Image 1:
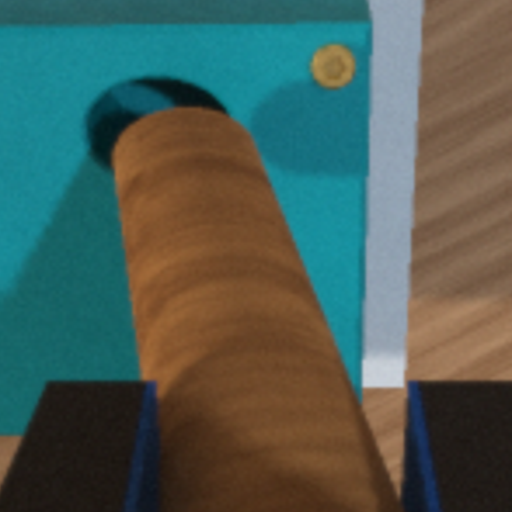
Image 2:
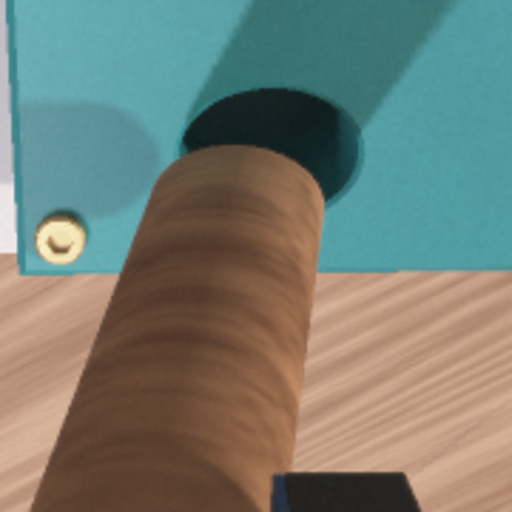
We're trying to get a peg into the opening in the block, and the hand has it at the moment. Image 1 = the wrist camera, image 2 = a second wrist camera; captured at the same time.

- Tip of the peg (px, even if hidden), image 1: (184, 154)
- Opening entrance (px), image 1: (159, 133)
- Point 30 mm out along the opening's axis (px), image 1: (141, 210)
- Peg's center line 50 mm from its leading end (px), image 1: (226, 310)
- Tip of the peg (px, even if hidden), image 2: (237, 202)
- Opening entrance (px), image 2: (268, 156)
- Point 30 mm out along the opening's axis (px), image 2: (291, 250)
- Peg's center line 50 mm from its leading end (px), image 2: (187, 402)
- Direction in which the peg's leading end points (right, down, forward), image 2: [0.15, -0.56, 0.81]
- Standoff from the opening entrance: 13 mm
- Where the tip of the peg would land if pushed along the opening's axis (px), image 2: (231, 166)
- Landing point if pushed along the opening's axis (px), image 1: (189, 125)
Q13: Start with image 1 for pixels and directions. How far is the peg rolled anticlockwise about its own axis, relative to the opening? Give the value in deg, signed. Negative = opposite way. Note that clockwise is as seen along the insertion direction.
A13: -1
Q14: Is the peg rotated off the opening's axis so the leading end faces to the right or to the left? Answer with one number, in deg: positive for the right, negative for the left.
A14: -8
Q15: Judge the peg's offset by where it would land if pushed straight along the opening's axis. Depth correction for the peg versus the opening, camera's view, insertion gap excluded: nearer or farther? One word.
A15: farther
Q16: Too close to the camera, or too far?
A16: Too close.
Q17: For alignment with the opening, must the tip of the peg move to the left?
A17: Yes
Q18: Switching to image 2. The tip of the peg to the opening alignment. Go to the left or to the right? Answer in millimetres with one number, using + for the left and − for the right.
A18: -5
